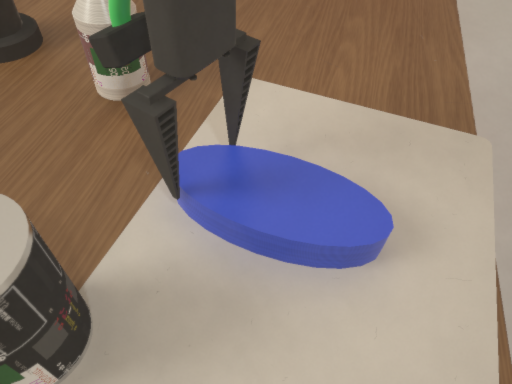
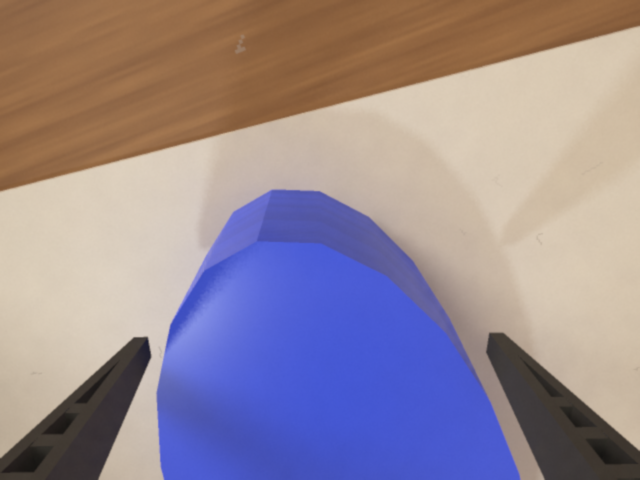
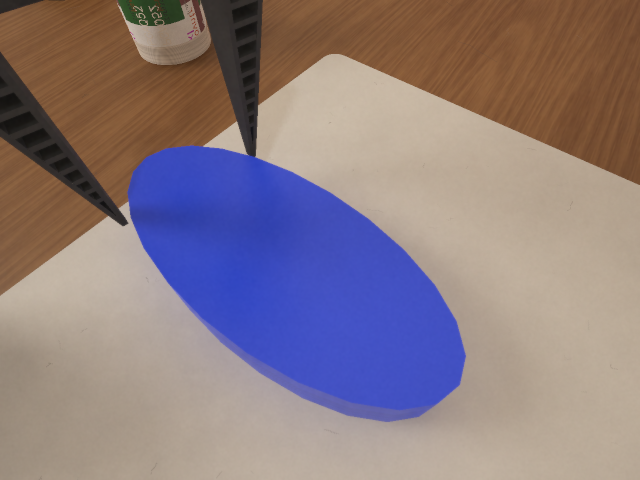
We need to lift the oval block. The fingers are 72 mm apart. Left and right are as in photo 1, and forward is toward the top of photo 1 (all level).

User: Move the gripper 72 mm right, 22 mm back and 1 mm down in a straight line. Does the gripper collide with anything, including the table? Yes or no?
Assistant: Yes
